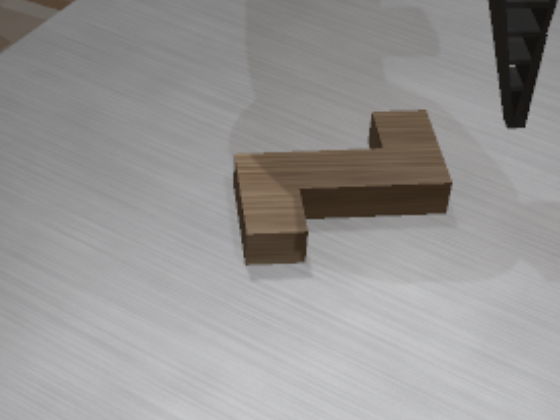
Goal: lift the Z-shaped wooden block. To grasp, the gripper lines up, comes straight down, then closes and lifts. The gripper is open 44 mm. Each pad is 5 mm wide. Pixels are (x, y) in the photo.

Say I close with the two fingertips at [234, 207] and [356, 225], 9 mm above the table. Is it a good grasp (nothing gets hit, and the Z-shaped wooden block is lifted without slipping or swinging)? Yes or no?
Yes
